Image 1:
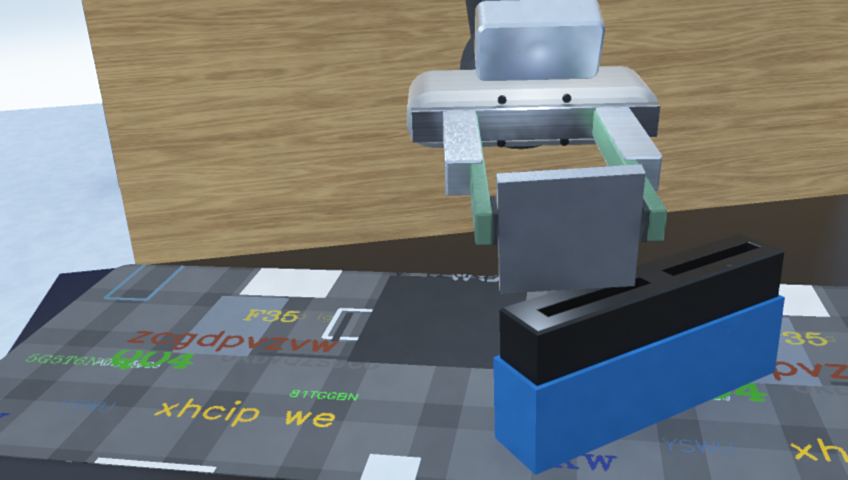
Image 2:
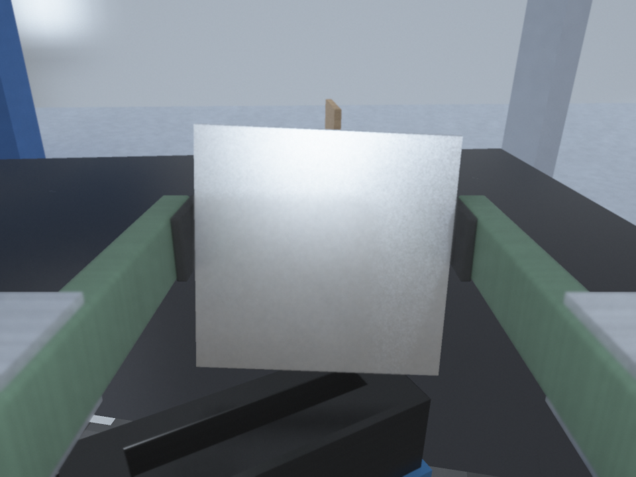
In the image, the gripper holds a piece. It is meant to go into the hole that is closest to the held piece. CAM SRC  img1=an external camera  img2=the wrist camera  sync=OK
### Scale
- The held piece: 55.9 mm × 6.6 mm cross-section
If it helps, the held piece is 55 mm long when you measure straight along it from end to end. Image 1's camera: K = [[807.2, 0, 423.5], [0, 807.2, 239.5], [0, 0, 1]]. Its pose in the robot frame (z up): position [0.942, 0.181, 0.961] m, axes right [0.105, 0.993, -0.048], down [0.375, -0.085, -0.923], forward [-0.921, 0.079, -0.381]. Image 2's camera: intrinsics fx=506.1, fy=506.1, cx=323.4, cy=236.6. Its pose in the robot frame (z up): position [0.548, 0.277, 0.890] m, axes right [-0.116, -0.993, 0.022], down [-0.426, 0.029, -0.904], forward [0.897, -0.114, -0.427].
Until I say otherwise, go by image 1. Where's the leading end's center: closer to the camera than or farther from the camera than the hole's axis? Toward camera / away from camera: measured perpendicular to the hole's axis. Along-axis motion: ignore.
closer
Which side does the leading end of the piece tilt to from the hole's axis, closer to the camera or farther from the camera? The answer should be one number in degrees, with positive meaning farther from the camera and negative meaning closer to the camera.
13
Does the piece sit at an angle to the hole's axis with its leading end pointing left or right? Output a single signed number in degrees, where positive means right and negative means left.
-1
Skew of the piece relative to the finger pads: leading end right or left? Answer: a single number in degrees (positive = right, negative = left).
3
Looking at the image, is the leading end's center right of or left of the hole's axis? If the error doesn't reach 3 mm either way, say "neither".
left
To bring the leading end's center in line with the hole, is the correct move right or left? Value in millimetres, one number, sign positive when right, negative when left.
12.7
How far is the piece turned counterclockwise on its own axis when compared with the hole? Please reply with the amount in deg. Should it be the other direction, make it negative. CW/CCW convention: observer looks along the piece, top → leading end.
-29
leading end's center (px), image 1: [565, 285]
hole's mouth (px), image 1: [595, 295]
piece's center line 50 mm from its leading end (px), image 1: [569, 183]
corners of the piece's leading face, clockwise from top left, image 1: [498, 284], [631, 276], [634, 286], [500, 294]
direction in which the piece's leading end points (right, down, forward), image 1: [0.07, 0.81, 0.58]
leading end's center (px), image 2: [317, 365]
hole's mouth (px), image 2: [256, 413]
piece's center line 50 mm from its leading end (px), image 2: [327, 151]
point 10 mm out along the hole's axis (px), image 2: [254, 379]
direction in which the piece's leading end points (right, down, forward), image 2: [-0.04, 0.98, 0.22]
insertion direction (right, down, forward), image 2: [-0.02, 0.90, 0.43]
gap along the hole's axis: 8.9 mm
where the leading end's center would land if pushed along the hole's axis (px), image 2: [317, 394]
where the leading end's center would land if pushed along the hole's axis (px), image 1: [565, 304]
